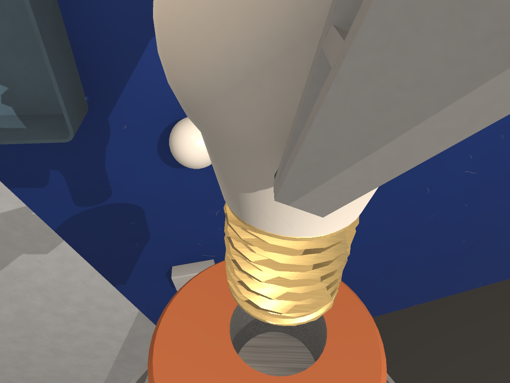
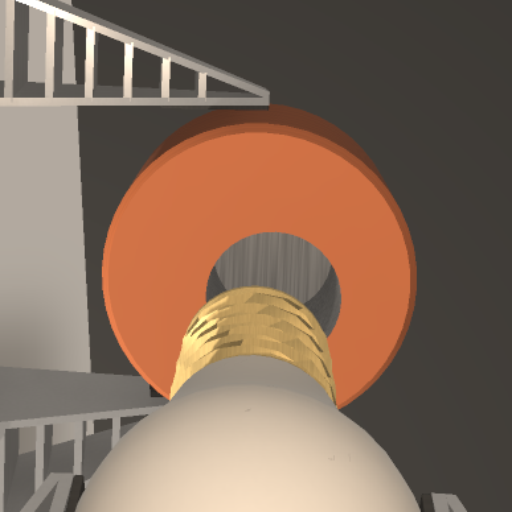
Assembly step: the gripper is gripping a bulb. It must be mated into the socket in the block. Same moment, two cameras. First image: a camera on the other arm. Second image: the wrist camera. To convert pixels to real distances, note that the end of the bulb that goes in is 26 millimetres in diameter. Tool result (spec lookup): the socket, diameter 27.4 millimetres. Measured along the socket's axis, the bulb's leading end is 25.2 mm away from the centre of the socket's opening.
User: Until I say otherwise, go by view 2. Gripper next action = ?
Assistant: Swing the bulb's rear end 2.1° toward the camera, pivoting on its leading end. Move the bulb 3 mm right. Then push it straight in.
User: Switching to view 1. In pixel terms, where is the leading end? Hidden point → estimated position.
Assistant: [281, 278]
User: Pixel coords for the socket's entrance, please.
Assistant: [278, 326]
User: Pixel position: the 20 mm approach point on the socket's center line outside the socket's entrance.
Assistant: [280, 280]
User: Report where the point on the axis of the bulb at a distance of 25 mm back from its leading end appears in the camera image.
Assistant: [292, 191]
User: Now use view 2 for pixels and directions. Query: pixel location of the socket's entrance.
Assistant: [273, 297]
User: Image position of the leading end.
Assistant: [254, 353]
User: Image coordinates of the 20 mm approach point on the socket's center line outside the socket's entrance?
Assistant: [274, 340]
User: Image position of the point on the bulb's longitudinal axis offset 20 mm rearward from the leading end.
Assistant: [252, 417]
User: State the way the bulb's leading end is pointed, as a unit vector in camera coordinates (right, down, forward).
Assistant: [0.05, -0.12, 0.99]
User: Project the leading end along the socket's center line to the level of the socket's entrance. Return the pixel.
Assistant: [256, 297]
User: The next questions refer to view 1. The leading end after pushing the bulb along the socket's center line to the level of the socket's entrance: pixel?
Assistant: [278, 337]
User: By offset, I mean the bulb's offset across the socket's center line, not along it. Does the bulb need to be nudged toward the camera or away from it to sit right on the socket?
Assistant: Away from it
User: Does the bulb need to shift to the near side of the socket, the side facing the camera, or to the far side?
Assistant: far
